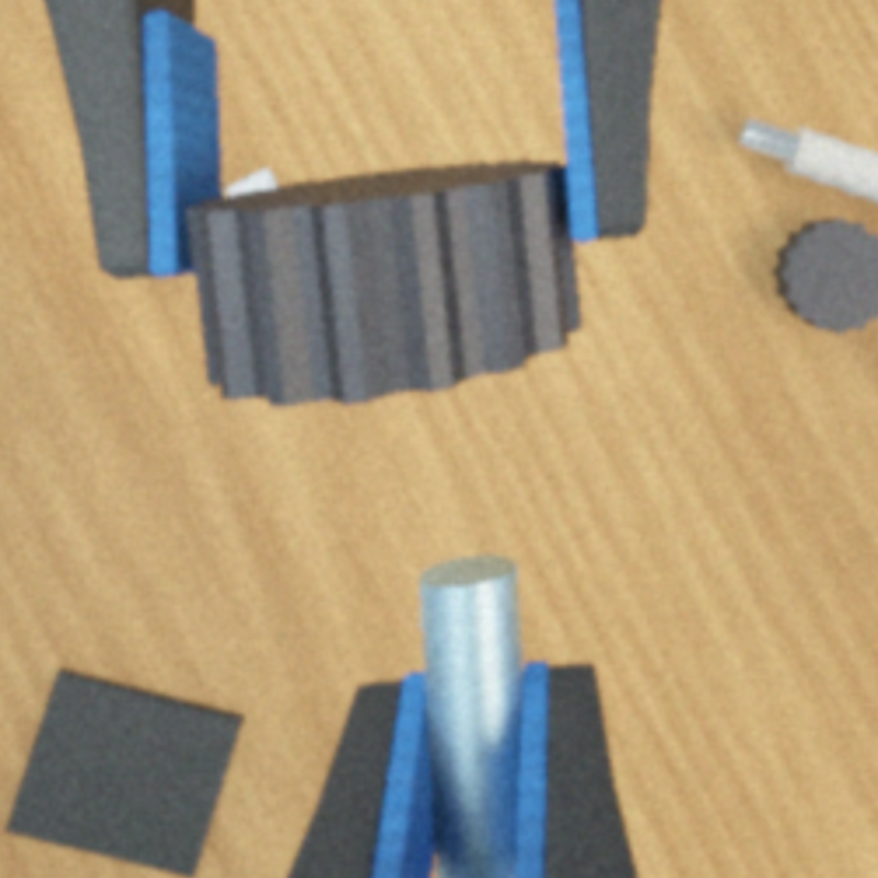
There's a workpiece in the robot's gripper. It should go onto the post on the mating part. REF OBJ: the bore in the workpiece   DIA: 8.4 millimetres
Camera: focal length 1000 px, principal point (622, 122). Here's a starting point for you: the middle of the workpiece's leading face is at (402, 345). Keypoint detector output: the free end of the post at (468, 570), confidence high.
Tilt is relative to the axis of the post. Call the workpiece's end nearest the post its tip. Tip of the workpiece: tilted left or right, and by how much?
Right by 3°

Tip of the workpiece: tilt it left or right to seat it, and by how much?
Left by 3°

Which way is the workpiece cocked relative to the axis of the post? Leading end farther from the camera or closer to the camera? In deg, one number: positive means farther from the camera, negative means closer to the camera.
8

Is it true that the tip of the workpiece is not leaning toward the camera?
Yes

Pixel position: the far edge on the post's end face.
(466, 556)

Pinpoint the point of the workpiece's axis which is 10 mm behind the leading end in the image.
(389, 228)

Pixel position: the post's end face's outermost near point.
(470, 586)

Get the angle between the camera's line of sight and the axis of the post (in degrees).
73 deg

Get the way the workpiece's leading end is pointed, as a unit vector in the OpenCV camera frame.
[0.10, 0.99, 0.04]

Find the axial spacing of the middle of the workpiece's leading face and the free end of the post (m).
0.0193 m

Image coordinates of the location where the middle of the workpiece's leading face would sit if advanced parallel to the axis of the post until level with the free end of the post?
(415, 583)
